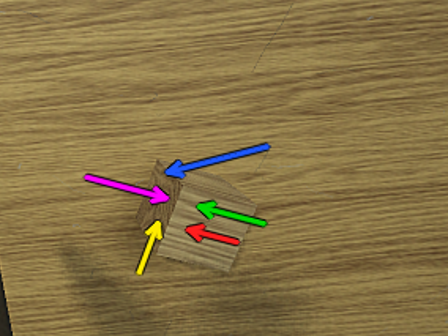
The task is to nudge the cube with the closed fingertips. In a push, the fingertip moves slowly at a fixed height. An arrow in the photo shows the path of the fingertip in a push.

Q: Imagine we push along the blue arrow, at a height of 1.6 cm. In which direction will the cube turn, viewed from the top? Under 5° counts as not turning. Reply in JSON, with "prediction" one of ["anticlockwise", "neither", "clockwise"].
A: {"prediction": "anticlockwise"}
